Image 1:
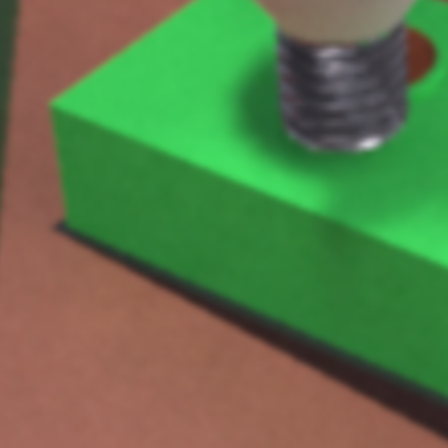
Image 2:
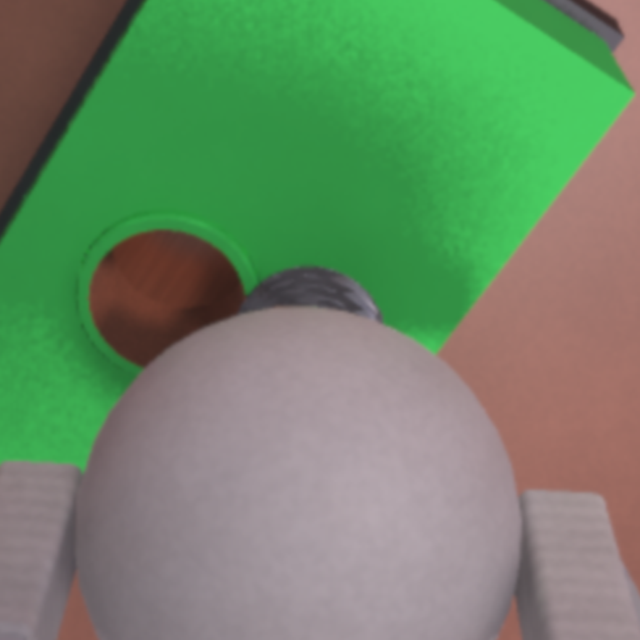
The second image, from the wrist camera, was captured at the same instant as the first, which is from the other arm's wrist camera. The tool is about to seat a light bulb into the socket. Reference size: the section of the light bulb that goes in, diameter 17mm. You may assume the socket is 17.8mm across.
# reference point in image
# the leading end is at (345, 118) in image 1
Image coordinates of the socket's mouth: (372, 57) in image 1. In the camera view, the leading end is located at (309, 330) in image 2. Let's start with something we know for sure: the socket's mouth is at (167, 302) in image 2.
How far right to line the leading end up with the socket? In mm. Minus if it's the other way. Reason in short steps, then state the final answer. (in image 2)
Leading end at (309, 330), socket at (167, 302)
Gap along the axis ≈ 1.3 mm
Pushed straight in, it lands at (309, 325)
Its miss has a component of 144.1 px right
Scale that way ≈ 8.92 px/mm
Offset = 144.1 / 8.92 = 16.2 mm
Answer: -16.2

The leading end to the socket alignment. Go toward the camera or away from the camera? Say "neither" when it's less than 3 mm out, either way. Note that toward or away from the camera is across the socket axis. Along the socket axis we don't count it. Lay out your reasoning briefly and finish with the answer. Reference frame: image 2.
Image 2: leading end at (309, 330), socket at (167, 302)
Image 1: leading end at (345, 118), socket at (372, 57)
Let g be the gap along the axis, d the offset away from image 2's camera, and s the offset to the right in image 2
s ≈ 16.2 mm
In image 2 it looks -0.9 mm out along the axis: 0.45 g + 0.89 d - 0.1 s = -0.9
In image 1 it looks -7.6 mm out along the axis: 0.83 g + 0.13 d - 0.53 s = -7.6
Solving: g = 1.2 mm, d = 0.2 mm
Answer: neither

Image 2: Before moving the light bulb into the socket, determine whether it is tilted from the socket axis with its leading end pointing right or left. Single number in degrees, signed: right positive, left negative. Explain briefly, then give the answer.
Leading end at (309, 330)
50 mm back along its center line: (293, 604)
If it were straight, that would be at (294, 610)
The difference has a component of 1.6 px left
At about 12.38 px/mm, that's 1.6 / 12.38 = 0.1 mm
Its tail end leans asin(0.1 / 50) = 0° that way
Answer: 0
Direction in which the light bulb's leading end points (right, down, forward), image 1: [0.03, 0.89, 0.45]
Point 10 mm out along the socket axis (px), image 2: (156, 343)
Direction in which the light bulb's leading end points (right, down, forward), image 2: [0.03, -0.40, 0.92]
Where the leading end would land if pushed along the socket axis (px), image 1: (345, 126)
